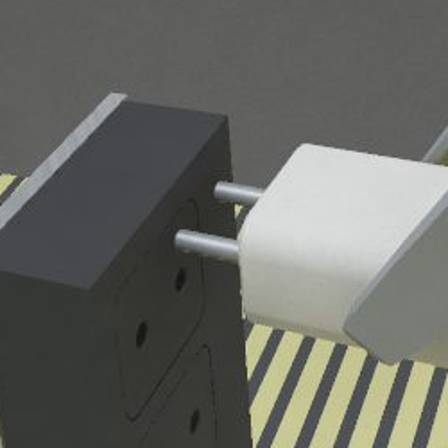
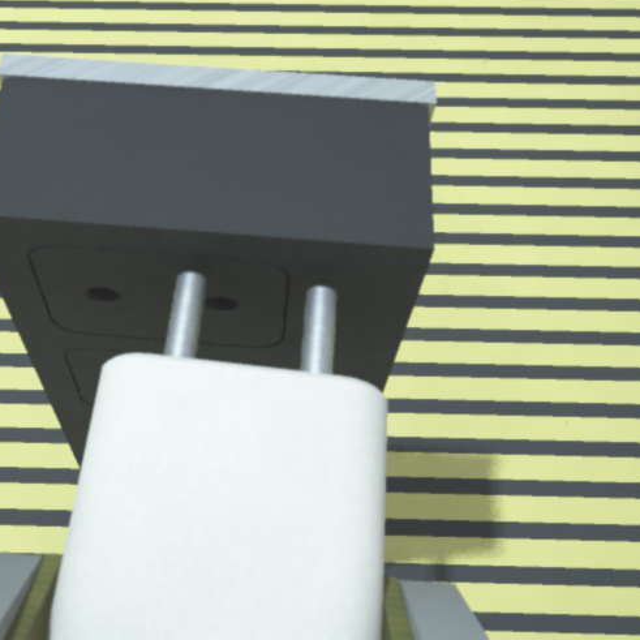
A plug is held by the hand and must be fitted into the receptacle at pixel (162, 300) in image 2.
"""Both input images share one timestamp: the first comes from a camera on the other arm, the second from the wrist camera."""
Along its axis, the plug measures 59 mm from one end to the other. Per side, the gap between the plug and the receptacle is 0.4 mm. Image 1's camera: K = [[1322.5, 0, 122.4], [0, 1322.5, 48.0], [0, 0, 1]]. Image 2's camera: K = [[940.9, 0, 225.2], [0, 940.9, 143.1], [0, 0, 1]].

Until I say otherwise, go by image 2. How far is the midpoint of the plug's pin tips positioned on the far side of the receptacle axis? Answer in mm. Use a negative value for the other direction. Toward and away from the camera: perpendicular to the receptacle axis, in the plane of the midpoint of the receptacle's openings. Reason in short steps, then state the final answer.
Image 2: leading end at (256, 283), receptacle at (162, 300)
Image 1: leading end at (197, 214), receptacle at (162, 306)
Let g be the gap along the axis, d the offset away from image 2's camera, and s the offset to the right in image 2
s ≈ 14.0 mm
In image 2 it looks -4.2 mm out along the axis: 0.91 g + 0.42 d - 0.02 s = -4.2
In image 1 it looks -19.7 mm across the axis (down is positive): 0.81 d - 0.59 s = -19.7
Solving: g = 2.2 mm, d = -14.1 mm
=> -14.1

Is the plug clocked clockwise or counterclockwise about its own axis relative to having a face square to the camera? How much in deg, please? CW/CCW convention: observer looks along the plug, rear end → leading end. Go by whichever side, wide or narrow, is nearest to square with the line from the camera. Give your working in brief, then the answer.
Across its leading end, its midline runs from (178, 275) to (336, 292)
Square to the camera, that would run from (178, 274) to (336, 293)
So it's rolled about 2° counterclockwise
=> 2° counterclockwise

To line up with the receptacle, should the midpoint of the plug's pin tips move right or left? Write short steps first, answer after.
Leading end at (256, 283), receptacle at (162, 300)
Gap along the axis ≈ 2.3 mm
Pushed straight in, it lands at (257, 269)
Its miss has a component of 91.4 px right
Scale that way ≈ 6.51 px/mm
Offset = 91.4 / 6.51 = 14.0 mm
=> left

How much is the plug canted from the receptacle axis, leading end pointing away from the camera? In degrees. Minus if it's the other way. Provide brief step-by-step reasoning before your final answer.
If it were straight, the plug would be seen about 63° from end-on
It's seen about 63° from end-on
Its rear end leans 63 - 63 = 0°
=> 0
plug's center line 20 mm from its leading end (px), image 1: (289, 232)
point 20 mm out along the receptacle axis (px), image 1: (255, 326)
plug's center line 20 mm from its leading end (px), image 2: (241, 417)
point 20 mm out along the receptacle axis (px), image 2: (144, 424)
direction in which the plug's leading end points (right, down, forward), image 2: [0.12, -0.81, 0.57]
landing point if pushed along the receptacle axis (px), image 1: (187, 212)

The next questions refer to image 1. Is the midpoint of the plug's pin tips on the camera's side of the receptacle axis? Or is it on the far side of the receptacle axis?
far side

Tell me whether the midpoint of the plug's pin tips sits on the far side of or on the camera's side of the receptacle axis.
far side

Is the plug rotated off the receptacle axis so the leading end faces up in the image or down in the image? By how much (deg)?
1° up
